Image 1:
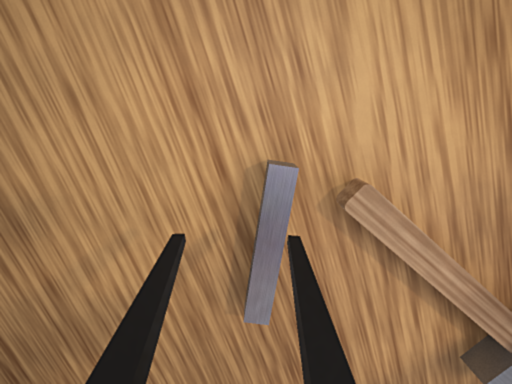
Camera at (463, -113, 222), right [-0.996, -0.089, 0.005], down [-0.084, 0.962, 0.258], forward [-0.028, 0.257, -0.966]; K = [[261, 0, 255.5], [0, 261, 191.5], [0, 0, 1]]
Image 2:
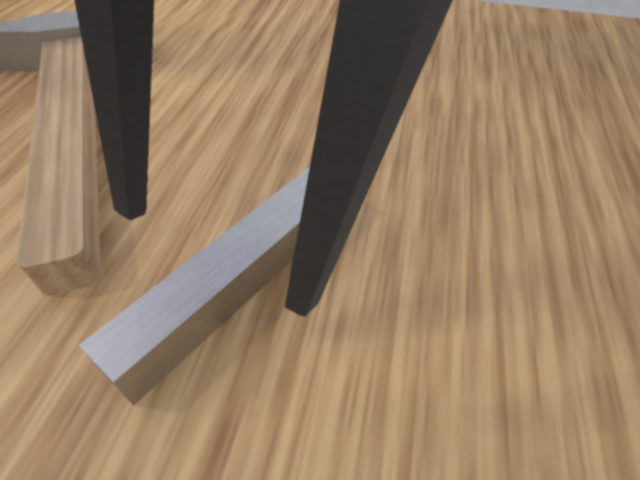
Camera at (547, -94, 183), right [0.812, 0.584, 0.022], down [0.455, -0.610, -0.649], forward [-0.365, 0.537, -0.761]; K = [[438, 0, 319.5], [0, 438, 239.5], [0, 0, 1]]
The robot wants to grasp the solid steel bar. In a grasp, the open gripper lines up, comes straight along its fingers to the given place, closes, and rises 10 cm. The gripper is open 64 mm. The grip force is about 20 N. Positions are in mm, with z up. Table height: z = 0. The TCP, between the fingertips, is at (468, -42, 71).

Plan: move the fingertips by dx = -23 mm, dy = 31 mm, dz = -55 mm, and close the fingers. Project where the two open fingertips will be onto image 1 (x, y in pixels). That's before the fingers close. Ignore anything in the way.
(228, 245) and (302, 246)

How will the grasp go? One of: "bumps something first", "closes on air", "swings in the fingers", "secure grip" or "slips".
secure grip

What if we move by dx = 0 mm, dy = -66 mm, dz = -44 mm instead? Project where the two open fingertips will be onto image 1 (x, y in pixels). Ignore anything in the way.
(202, 126) and (291, 128)

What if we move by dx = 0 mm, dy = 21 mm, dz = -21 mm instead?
(192, 251) and (280, 253)

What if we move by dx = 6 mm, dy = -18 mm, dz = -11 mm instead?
(180, 204) and (279, 205)
